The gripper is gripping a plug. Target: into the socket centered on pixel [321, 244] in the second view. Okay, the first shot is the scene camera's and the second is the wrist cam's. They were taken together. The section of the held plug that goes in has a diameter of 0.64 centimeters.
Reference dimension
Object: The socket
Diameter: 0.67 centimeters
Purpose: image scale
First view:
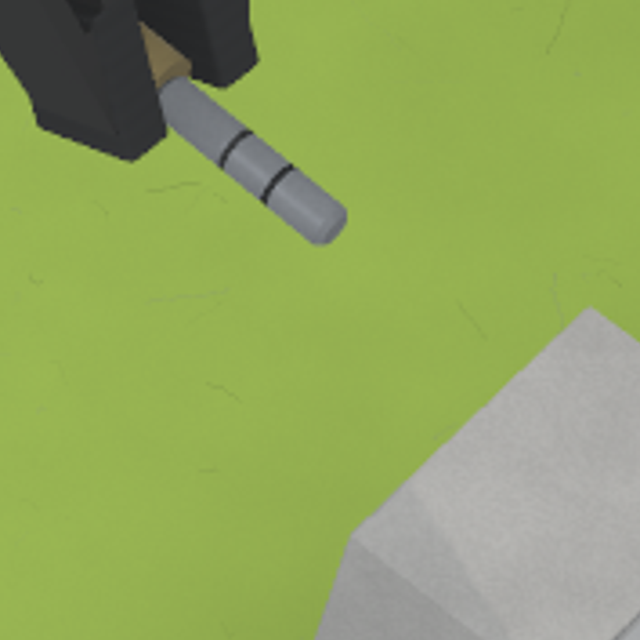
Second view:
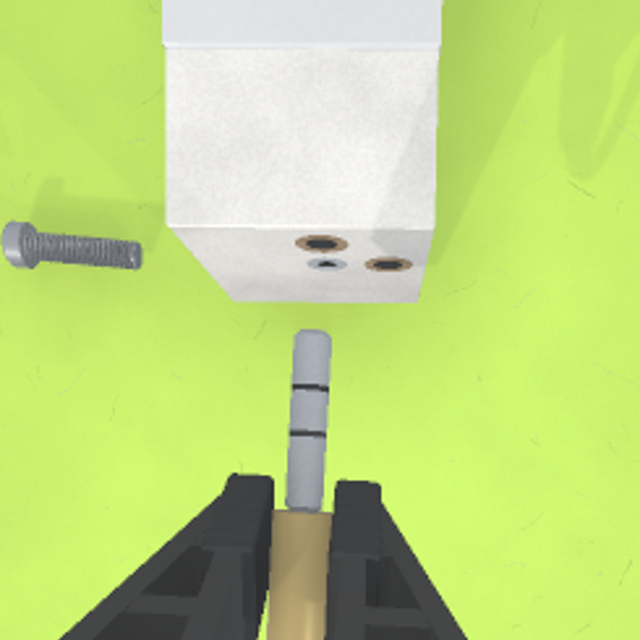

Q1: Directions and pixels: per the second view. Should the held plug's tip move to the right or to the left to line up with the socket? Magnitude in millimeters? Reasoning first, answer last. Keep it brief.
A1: Leading end at [313, 331], socket at [321, 244]
Gap along the axis ≈ 24.1 mm
Pushed straight in, it lands at [314, 182]
Its miss has a component of 7.6 px to the left
Scale that way ≈ 5.39 px/mm
Offset = 7.6 / 5.39 = 1.4 mm
Answer: 1.4 mm right
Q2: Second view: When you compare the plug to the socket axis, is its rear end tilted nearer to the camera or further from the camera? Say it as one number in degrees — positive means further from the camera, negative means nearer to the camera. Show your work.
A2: If it were straight, the plug would be seen about 79° from end-on
It's seen about 79° from end-on
Its rear end leans 79 - 79 = 0°
Answer: 0
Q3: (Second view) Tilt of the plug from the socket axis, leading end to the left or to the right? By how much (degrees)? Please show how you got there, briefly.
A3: Leading end at [313, 331]
50 mm back along its center line: [297, 628]
If it were straight, that would be at [310, 628]
The difference has a component of 13.5 px to the left
At about 5.89 px/mm, that's 13.5 / 5.89 = 2.3 mm
Its rear end leans asin(2.3 / 50) = 3° that way, so its leading end points to the right
Answer: 3 degrees right
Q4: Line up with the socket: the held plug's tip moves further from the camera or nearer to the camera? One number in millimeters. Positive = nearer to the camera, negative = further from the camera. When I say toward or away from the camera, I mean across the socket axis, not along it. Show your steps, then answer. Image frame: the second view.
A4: The second view: leading end at [313, 331], socket at [321, 244]
The first view: leading end at [335, 231], socket at [440, 473]
Let g be the gap along the axis, d the offset away from the second view's camera, and s the offset to the right in the second view
s ≈ -1.4 mm
In the second view it looks 13.6 mm out along the axis: 0.95 g + 0.3 d = 13.6
In the first view it looks 29.1 mm out along the axis: 0.98 g - 0.19 d + 0.11 s = 29.1
Solving: g = 23.9 mm, d = -30.5 mm
Answer: -30.5
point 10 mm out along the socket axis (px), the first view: [381, 427]
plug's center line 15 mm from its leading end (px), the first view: [248, 160]
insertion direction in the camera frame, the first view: [0.73, 0.57, -0.38]
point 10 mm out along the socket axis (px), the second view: [321, 292]
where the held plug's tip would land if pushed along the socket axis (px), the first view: [483, 342]
